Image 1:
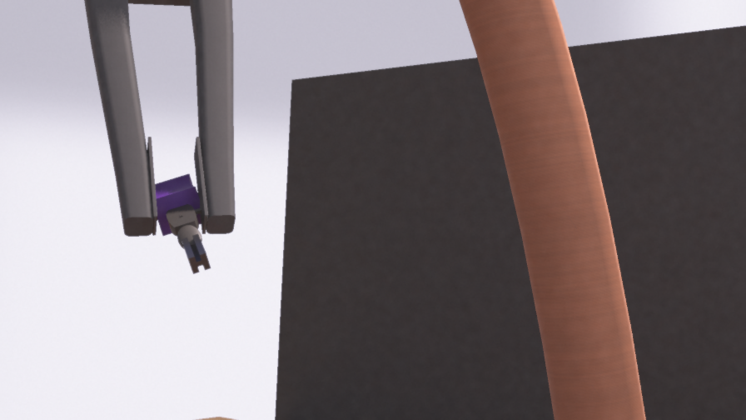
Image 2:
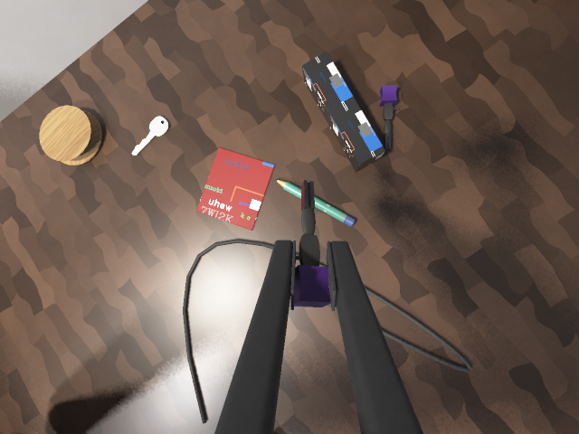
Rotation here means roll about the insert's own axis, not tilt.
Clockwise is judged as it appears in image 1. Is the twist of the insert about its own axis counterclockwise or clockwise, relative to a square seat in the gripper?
counterclockwise
